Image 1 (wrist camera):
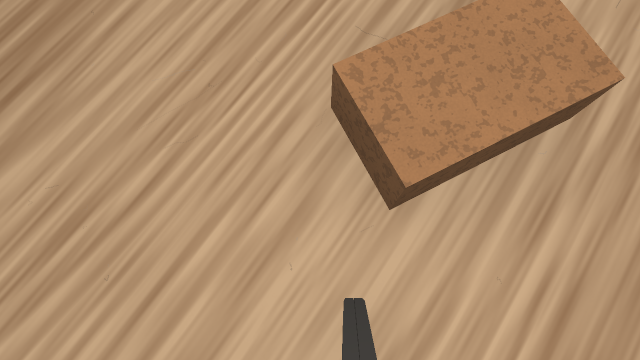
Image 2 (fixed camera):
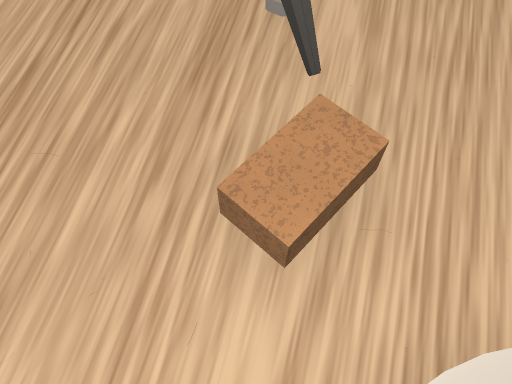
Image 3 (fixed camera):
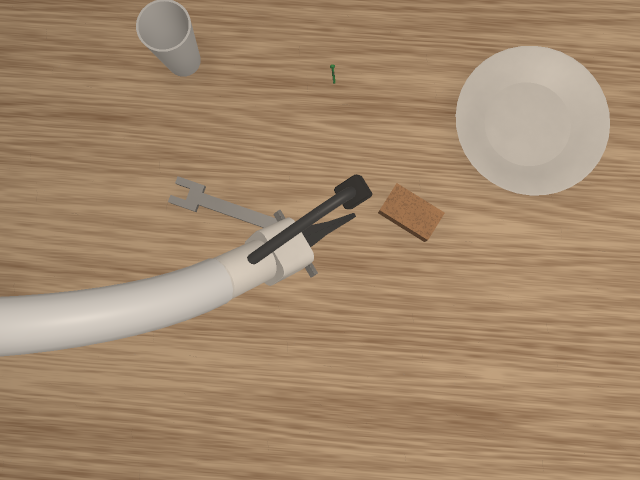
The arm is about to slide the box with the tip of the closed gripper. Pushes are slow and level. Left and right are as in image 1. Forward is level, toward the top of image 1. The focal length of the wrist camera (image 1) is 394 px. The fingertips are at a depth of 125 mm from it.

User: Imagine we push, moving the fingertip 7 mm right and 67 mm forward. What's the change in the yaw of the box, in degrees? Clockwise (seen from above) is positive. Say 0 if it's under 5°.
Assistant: 18

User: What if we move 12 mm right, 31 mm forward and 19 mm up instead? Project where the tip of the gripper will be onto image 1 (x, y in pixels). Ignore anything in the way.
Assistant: (394, 192)

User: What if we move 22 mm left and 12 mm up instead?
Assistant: (279, 303)

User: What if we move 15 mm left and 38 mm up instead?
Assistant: (299, 303)

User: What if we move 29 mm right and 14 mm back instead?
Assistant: (449, 352)
